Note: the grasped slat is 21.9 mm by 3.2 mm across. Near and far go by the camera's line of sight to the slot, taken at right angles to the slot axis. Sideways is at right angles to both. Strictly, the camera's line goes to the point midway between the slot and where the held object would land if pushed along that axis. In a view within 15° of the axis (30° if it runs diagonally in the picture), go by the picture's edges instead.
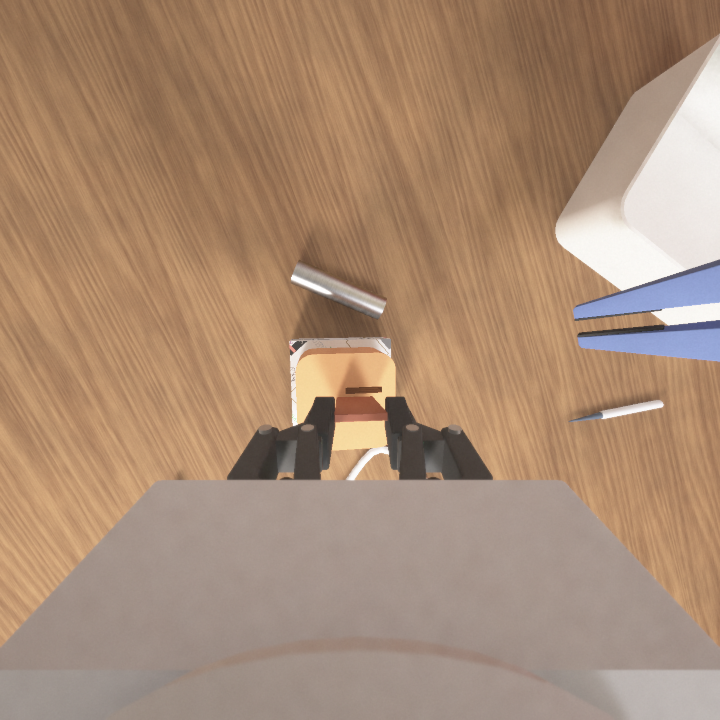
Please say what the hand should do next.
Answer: Swing the grasped slat's rear end 9° to the far side, pivoting on its leading end. Shift the grasped slat 7.8 mm right and 1.7 mm to the near side. Then slide it straight in.
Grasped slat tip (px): (354, 399)
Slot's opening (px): (364, 390)
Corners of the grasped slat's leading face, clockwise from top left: (336, 397), (372, 396), (372, 401), (336, 402)
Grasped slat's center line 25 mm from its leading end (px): (356, 404)
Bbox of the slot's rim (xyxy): [345, 386, 382, 394]
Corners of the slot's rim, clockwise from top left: (345, 387), (382, 386), (382, 392), (345, 394)
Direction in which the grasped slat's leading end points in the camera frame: [-0.06, 0.01, 1.00]
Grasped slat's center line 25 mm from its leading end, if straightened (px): (360, 411)
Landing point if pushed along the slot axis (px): (354, 398)
